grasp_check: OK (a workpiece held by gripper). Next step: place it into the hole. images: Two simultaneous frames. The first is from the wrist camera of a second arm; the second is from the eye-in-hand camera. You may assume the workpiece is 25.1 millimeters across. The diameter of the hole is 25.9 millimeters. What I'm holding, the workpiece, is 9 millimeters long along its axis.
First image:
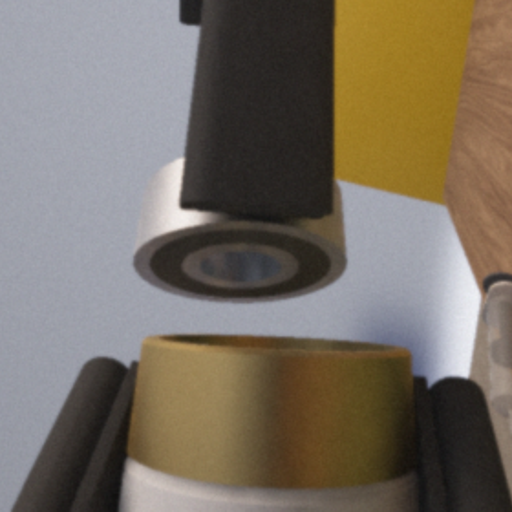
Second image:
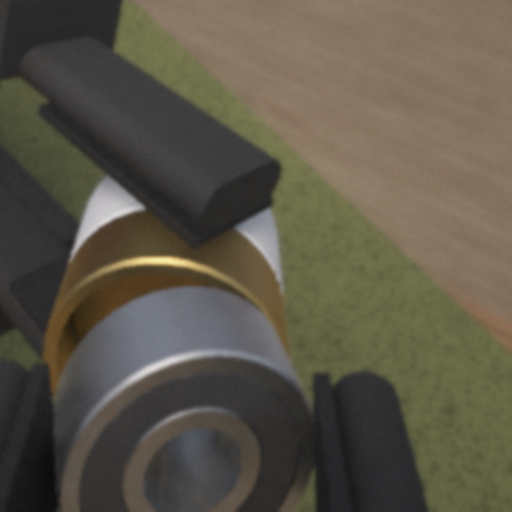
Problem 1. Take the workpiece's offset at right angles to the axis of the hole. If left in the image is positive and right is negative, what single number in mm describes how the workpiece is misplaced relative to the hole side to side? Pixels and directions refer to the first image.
+5 mm
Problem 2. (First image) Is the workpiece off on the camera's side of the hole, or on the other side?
the other side
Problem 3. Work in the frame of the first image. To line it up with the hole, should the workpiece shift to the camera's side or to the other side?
the camera's side
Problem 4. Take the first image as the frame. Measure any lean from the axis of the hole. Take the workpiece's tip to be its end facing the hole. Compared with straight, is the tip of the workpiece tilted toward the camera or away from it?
The tip is tilted 17° toward the camera.
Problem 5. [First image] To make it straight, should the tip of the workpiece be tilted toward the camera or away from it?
The tip should be tilted 17° away from the camera.
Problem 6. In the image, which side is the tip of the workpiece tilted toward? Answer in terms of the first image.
Right
